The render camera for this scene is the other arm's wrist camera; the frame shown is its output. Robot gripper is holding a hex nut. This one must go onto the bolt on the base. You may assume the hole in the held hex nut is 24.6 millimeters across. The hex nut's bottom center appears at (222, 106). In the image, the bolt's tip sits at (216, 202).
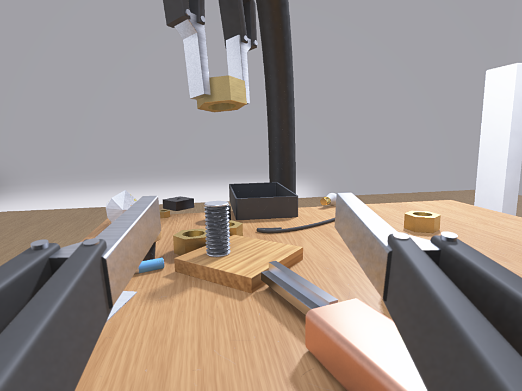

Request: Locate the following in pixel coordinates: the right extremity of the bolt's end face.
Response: (227, 202)
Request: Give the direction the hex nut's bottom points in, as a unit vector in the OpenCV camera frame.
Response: [0.08, 1.00, 0.03]
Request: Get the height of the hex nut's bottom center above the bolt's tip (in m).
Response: 0.088
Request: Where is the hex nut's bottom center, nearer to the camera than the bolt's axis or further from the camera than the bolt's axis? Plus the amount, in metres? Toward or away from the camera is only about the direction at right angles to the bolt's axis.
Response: Hard to tell from this view: somewhere between 0.019 m nearer and 0.002 m further. A closer look or another angle would help.
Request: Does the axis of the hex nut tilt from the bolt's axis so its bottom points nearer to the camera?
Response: yes
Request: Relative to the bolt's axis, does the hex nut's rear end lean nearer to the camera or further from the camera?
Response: further
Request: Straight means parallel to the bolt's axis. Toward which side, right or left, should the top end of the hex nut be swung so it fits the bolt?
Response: right
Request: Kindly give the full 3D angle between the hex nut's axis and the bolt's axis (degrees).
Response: 9
